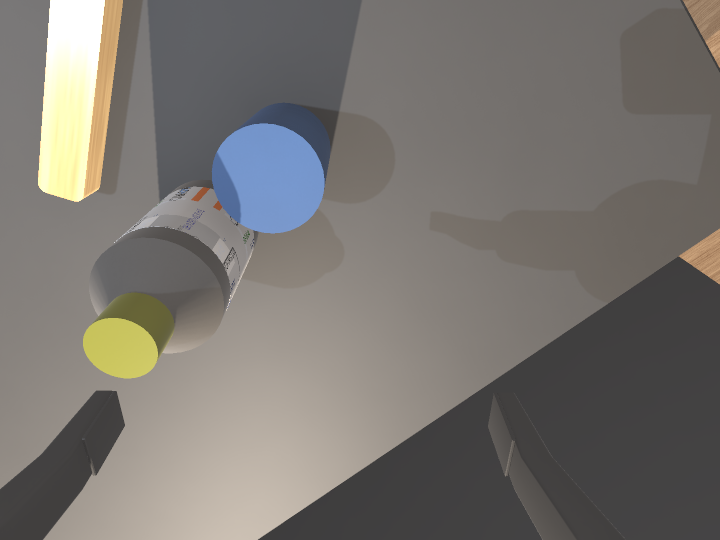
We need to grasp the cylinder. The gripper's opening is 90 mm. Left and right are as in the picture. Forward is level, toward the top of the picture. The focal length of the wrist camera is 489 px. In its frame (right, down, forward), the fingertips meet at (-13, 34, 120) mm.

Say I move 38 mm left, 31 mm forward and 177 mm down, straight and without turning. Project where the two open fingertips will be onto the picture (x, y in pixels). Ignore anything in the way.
(177, 137) and (344, 139)

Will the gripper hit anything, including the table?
No.
